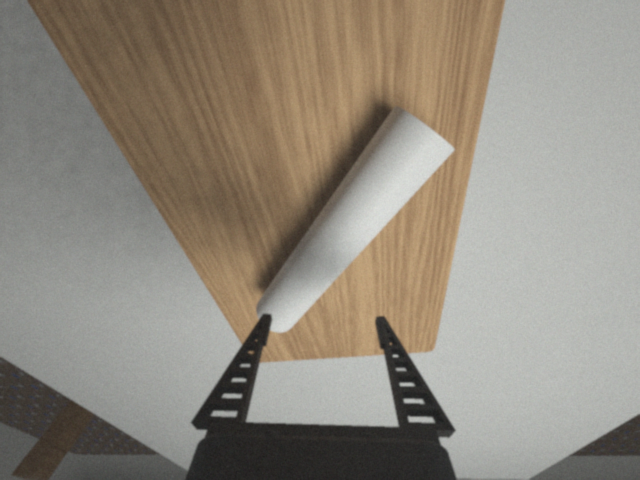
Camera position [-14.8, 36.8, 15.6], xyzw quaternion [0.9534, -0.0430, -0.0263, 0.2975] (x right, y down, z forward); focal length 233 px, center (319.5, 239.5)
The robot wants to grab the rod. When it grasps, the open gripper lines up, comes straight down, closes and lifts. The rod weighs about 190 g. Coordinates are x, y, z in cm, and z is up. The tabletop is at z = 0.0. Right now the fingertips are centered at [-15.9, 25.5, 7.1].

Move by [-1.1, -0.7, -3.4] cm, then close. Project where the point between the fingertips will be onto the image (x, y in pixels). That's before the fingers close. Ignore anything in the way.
[309, 284]

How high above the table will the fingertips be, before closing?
3.6 cm

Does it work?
No.
